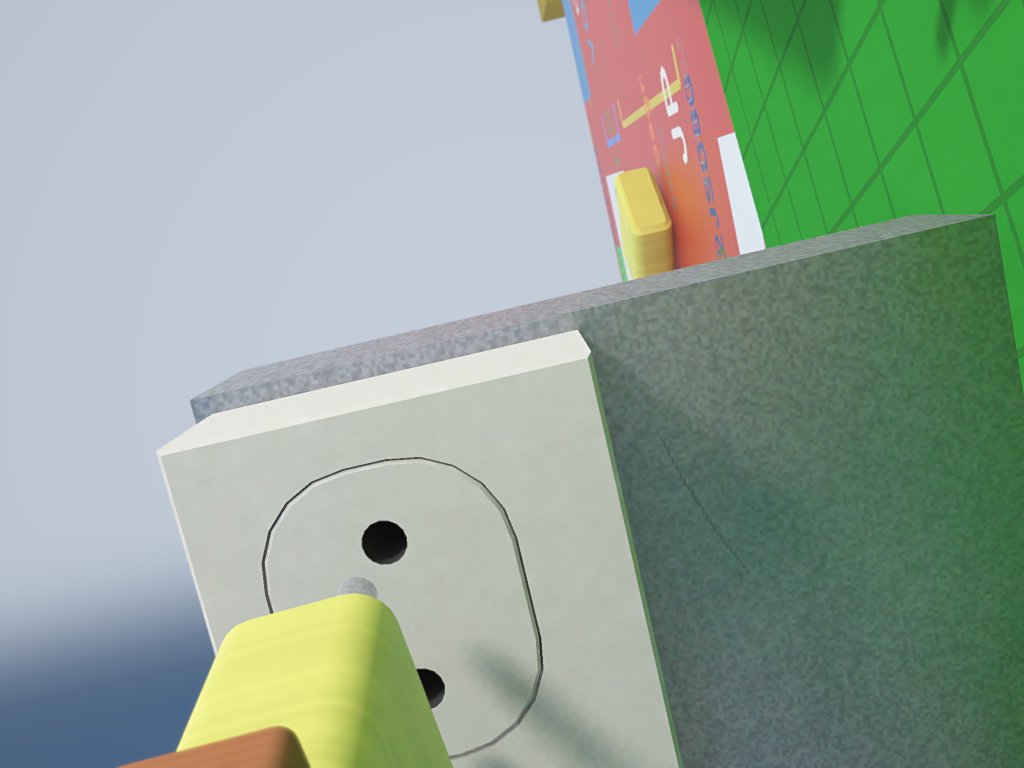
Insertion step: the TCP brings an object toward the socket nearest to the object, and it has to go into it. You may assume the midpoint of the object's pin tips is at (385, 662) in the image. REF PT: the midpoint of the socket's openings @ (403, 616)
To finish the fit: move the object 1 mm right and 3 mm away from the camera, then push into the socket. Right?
Not yet. That move goes the wrong way. Tilt the object's back end 4 degrees left and 10 degrees toward the camera, pivoting on its leading end. Twist it 3 degrees clockwise, as seen from its back end. Move the object 1 mm right and 3 mm toward the camera. Then slide it straight in.
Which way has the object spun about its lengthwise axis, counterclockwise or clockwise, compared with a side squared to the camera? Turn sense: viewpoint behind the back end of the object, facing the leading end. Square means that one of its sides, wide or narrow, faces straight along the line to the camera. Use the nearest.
counterclockwise
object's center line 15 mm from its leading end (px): (372, 749)
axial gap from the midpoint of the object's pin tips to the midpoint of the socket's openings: 7 mm
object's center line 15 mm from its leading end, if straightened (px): (368, 725)
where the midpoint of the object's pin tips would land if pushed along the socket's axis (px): (392, 636)
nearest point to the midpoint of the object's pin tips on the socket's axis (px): (397, 641)
